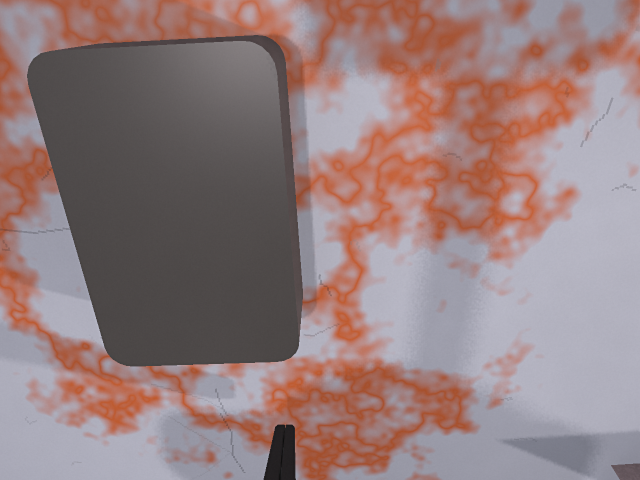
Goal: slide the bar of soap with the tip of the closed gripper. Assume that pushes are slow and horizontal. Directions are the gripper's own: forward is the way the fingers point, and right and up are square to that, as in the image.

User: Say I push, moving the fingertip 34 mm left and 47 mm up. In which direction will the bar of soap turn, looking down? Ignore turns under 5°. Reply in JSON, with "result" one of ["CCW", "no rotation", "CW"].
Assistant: {"result": "CW"}
